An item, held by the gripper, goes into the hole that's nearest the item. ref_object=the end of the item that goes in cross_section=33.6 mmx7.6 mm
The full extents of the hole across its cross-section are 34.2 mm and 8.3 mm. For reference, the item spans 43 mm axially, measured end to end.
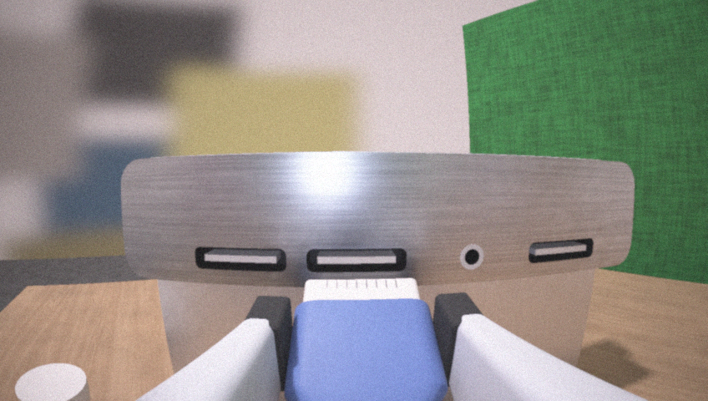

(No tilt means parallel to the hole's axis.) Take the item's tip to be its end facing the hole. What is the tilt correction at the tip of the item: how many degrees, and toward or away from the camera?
27° away from the camera

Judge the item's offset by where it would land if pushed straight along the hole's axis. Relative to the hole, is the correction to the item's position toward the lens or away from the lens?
Toward the lens

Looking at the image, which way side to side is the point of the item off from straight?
Right

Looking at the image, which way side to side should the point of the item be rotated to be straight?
Left

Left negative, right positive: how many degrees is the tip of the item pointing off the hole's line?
4°
